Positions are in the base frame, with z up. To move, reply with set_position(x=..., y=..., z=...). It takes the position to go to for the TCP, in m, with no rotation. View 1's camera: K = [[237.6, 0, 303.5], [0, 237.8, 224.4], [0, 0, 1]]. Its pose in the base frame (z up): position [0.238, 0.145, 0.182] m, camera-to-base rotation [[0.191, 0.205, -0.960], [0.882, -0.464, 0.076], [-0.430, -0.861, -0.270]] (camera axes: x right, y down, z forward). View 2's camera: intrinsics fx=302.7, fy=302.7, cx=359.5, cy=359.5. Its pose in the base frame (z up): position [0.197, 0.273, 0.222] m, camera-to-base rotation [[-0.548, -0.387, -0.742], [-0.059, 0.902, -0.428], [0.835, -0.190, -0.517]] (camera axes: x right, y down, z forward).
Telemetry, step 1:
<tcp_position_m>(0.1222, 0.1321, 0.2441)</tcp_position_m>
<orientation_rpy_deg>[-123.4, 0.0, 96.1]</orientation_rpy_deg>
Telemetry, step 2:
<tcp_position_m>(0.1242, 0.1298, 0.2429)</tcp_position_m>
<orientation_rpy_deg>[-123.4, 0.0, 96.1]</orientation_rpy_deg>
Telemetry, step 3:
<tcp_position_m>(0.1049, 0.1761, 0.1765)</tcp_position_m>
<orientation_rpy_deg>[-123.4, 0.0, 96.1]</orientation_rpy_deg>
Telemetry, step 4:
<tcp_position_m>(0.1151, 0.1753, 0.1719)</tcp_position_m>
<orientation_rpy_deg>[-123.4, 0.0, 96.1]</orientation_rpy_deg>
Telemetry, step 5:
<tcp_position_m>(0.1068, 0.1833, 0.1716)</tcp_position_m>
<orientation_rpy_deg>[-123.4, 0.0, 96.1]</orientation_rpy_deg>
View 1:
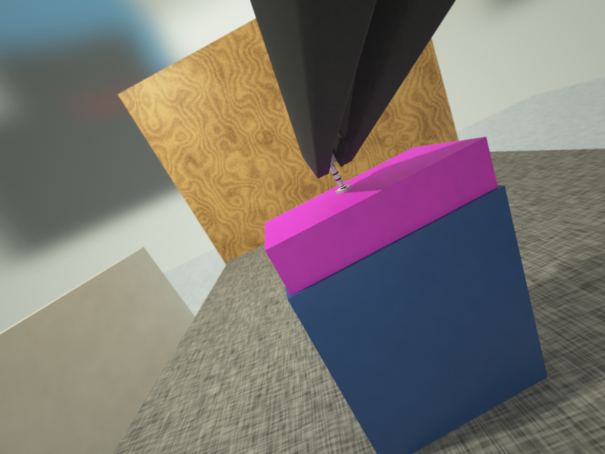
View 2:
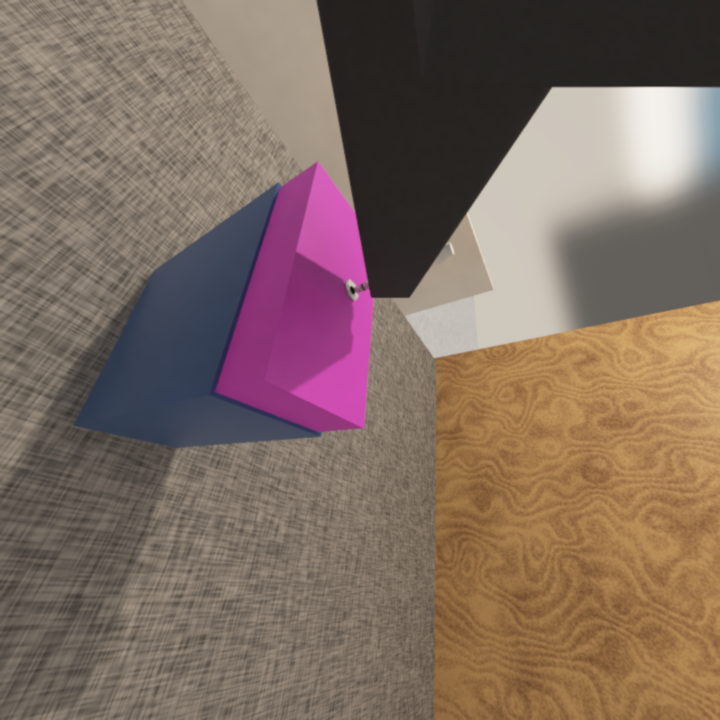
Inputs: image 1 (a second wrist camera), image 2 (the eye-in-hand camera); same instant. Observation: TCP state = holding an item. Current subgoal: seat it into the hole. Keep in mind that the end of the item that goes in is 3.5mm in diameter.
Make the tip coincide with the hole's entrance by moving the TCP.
set_position(x=0.1077, y=0.1833, z=0.1705)
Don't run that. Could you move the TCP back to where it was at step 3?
set_position(x=0.1049, y=0.1761, z=0.1765)
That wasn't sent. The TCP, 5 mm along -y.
set_position(x=0.1068, y=0.1783, z=0.1716)
